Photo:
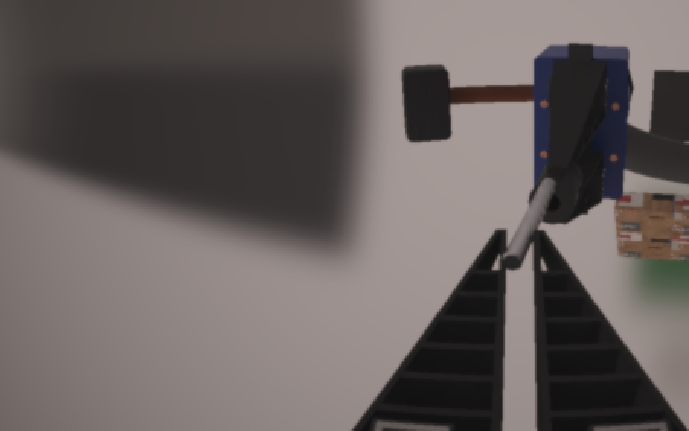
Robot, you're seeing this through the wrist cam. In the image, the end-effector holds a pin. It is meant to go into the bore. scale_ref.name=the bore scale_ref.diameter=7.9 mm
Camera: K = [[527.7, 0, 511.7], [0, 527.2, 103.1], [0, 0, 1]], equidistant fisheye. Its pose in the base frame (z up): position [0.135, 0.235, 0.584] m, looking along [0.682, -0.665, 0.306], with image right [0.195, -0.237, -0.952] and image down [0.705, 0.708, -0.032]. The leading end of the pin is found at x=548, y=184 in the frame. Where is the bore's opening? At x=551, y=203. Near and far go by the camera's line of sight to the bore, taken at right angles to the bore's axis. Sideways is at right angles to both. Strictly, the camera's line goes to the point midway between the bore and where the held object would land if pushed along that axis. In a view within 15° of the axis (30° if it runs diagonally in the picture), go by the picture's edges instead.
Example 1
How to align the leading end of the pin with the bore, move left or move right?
Right
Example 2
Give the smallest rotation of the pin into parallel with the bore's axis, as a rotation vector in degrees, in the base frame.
[0, 0, 0]
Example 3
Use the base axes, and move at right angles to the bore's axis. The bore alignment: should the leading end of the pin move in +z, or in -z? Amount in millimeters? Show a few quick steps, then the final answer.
Move right ≈ 4.3 mm, along [0.36, 0.15, -0.92]
Move away from the camera ≈ 8.0 mm, along [0.74, 0.56, 0.38]
z: 4.3 × -0.92 + 8.0 × 0.38 = -0.9 mm
Answer: -z, 0.9 mm
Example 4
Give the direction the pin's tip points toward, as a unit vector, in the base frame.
[0.57, -0.82, 0.09]
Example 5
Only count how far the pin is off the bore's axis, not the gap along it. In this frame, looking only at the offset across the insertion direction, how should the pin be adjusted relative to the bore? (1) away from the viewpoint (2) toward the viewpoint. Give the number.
1
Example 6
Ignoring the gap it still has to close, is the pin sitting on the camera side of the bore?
Yes
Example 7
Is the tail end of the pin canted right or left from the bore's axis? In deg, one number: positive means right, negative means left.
0
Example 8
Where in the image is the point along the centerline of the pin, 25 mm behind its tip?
x=538, y=206
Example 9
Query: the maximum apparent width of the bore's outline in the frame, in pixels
18 px
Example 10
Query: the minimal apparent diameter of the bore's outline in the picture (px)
17 px
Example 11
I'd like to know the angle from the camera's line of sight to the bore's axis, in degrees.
23 degrees
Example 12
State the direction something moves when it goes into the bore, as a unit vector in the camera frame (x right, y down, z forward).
[0.22, -0.18, 0.96]
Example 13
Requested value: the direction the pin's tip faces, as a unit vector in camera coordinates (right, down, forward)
[0.22, -0.18, 0.96]
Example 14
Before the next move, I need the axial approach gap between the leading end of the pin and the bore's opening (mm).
1.8 mm
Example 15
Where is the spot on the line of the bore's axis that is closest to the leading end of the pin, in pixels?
x=550, y=204
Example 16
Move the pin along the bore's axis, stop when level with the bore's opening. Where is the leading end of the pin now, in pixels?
x=549, y=183
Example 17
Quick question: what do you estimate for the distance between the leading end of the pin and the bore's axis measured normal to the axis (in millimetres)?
9.1 mm
